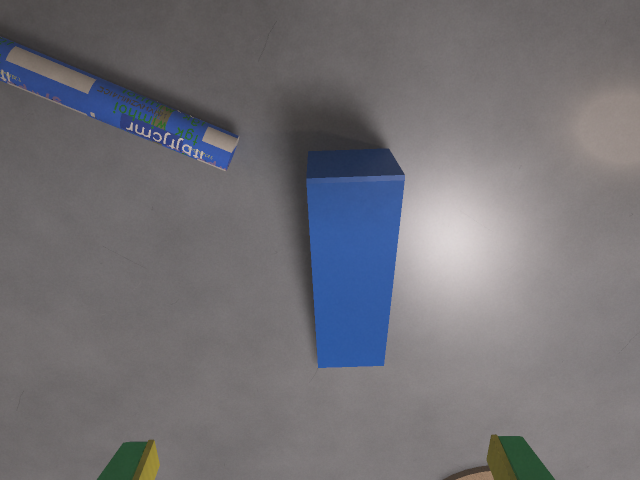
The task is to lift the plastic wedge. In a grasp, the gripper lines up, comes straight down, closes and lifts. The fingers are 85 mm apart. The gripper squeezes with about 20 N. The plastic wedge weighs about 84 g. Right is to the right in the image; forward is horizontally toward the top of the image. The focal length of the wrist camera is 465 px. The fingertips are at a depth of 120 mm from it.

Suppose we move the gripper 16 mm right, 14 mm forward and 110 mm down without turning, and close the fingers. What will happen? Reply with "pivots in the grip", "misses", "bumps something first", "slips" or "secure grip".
secure grip

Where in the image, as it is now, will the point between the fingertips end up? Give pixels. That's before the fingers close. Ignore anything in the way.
(353, 230)

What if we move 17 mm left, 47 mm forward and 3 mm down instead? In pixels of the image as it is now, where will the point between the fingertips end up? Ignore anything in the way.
(245, 287)

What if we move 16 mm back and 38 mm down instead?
(320, 392)

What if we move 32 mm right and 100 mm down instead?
(391, 267)

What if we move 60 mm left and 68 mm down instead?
(167, 305)

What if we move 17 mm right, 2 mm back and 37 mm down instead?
(373, 359)

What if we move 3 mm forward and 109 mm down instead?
(319, 253)

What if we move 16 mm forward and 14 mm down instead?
(322, 363)

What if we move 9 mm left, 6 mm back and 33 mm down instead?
(293, 377)
